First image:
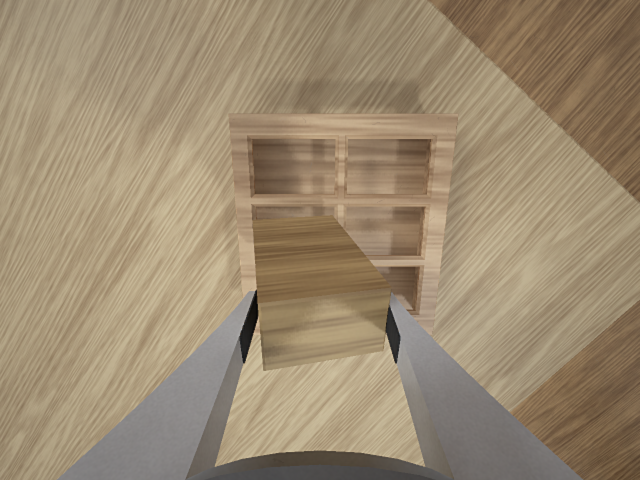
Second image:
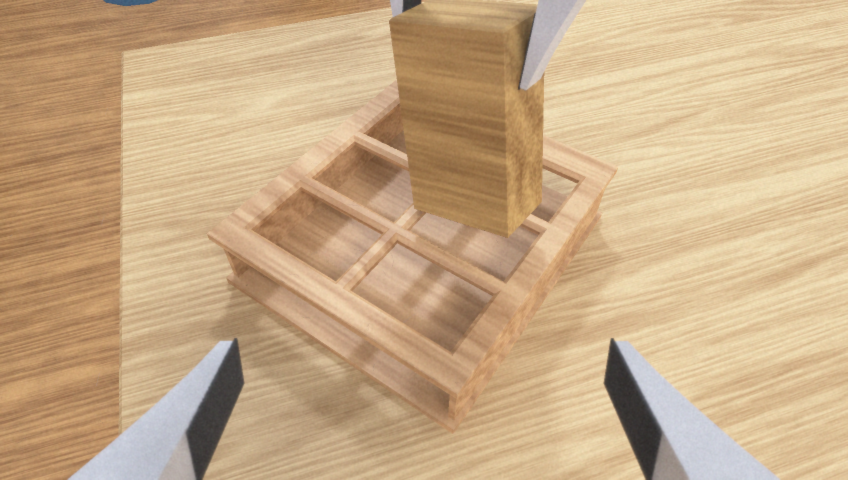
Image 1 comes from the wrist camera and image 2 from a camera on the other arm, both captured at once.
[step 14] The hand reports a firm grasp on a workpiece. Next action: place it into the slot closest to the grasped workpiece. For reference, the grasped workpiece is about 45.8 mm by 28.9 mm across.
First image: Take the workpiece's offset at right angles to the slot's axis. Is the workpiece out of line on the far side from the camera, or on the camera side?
On the far side from the camera, 1 mm.

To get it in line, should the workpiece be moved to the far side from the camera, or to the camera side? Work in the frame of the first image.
To the camera side, 1 mm.

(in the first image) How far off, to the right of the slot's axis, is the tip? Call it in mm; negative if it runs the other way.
1

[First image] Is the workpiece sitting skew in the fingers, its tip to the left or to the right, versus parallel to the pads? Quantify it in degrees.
13° left

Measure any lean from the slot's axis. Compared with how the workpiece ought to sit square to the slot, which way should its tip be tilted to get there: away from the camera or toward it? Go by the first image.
Away from the camera
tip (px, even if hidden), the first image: (293, 240)
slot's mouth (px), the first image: (295, 232)
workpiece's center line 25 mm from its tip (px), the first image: (300, 259)
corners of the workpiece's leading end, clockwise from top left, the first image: (254, 220), (330, 216), (329, 257), (257, 263)
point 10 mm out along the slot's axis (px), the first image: (293, 236)
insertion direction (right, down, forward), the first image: [0.00, -0.27, 0.96]
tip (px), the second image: (477, 206)
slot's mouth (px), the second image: (473, 228)
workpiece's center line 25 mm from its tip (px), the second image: (474, 154)
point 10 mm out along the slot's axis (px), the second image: (475, 212)
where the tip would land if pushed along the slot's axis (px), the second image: (475, 226)
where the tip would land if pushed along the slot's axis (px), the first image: (295, 234)
